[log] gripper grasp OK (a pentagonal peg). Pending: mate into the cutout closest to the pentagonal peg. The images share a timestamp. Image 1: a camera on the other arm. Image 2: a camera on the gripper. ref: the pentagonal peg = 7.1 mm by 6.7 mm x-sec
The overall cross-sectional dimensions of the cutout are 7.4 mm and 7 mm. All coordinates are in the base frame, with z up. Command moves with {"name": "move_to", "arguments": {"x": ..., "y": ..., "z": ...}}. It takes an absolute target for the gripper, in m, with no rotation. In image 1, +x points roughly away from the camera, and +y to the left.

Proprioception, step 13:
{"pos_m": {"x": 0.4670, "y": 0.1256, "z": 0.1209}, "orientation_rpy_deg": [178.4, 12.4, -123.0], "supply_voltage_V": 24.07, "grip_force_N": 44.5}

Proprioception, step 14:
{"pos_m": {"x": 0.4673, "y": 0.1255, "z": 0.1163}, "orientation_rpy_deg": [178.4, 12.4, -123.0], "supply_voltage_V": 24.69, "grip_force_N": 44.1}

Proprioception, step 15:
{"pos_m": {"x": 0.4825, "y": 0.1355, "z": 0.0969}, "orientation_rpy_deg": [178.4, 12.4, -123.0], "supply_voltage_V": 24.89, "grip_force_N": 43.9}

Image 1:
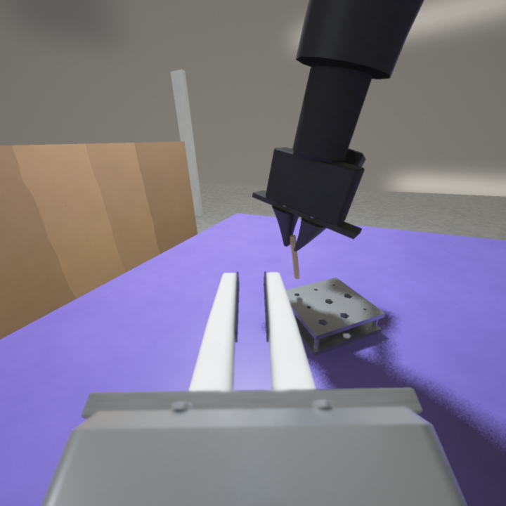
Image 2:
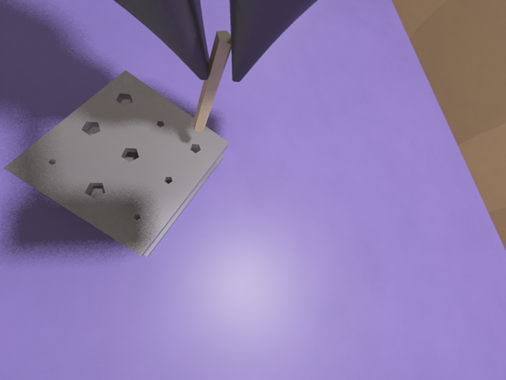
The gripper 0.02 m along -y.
{"name": "move_to", "arguments": {"x": 0.4825, "y": 0.1155, "z": 0.0969}}
